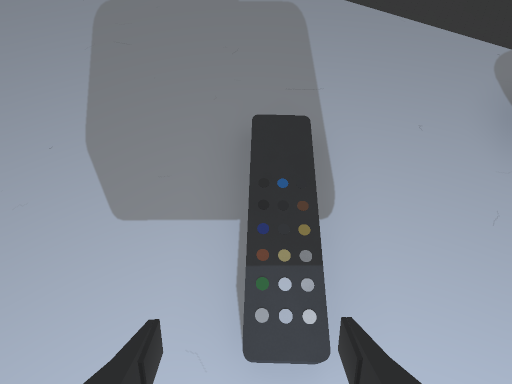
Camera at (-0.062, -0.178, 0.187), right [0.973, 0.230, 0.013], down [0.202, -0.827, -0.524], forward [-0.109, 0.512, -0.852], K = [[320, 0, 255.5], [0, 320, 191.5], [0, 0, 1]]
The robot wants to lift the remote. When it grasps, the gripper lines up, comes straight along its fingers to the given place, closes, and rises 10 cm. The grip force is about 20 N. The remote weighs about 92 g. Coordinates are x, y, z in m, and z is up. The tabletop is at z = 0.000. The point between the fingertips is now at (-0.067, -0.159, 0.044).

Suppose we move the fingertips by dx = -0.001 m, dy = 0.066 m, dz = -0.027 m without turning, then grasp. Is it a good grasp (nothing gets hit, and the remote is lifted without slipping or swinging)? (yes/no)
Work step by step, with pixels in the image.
Open fingertips: (213, 222) and (337, 222)
Their height above the table: 0.017 m
Way in: clear.
The fingers overlap it by 0.010 m from their tips.
Width at the pads: 0.043 m
Once gripped, the pads press on it about 5° from head-on.
Weight: about 92 g
Center of mass: (282, 217)
The pads can hold that.
Answer: yes

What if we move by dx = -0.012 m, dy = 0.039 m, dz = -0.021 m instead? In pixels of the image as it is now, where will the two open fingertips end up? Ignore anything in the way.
(177, 257) and (314, 256)

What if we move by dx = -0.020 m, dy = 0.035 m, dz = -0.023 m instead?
(161, 261) and (298, 260)
